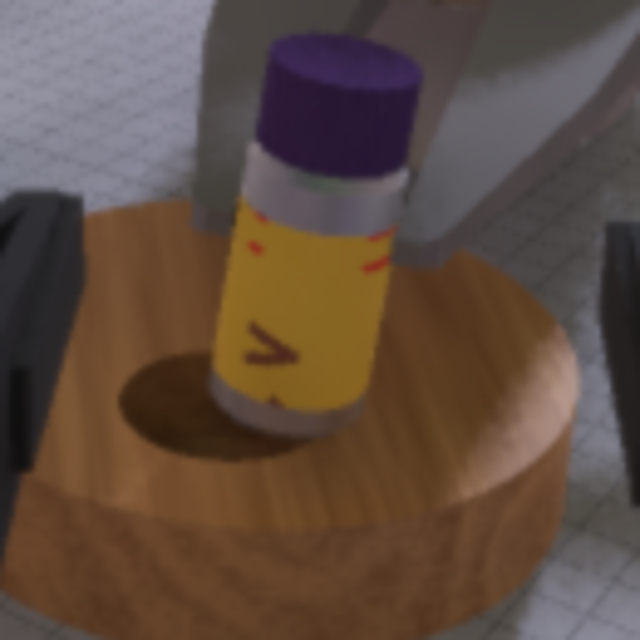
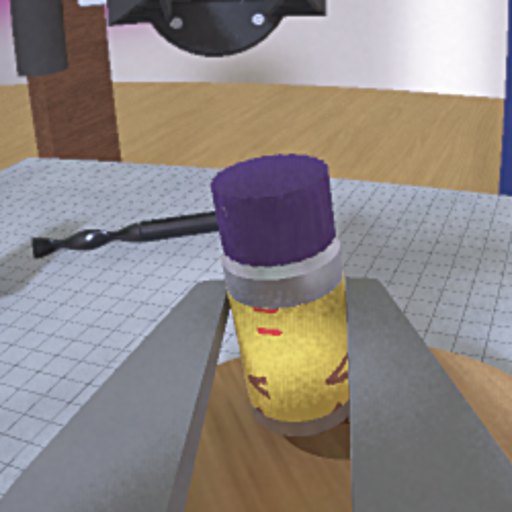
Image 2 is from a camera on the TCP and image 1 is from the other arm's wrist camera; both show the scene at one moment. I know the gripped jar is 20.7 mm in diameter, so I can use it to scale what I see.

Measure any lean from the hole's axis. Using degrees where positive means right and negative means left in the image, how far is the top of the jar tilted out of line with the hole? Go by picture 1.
5°
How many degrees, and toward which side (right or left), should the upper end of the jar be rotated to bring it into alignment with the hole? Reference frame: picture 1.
5° to the left
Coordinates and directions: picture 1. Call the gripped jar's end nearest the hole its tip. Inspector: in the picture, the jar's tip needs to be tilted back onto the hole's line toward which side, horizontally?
Right
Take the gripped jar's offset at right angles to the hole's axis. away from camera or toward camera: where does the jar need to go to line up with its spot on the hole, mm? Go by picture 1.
away from camera, 1.8 mm
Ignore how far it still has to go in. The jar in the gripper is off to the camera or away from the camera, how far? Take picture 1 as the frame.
To the camera, 1.8 mm.
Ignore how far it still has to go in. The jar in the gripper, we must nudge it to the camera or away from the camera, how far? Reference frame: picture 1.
Away from the camera, 1.8 mm.
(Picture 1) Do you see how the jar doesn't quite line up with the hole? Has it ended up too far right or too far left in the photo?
It's ended up too far right.
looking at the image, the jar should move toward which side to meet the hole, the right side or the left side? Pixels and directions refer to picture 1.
the left side
